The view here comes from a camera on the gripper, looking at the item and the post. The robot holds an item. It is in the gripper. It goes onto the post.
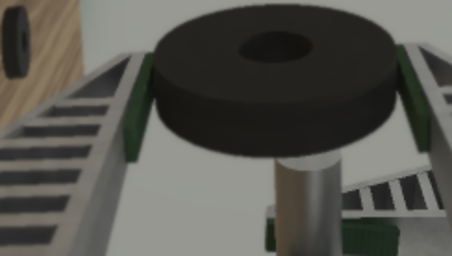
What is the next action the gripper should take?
Move the item 4.1 mm to the right and 4.7 mm away from the viewer. Then slide it straight on.
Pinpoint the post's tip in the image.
x=307, y=152
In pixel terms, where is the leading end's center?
x=276, y=96
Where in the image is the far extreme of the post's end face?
x=306, y=135
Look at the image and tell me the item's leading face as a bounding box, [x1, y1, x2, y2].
[155, 47, 396, 160]
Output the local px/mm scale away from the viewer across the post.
3.8
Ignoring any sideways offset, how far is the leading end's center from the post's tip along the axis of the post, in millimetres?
10.7 mm
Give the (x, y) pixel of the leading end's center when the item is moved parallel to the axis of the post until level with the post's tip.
x=277, y=171
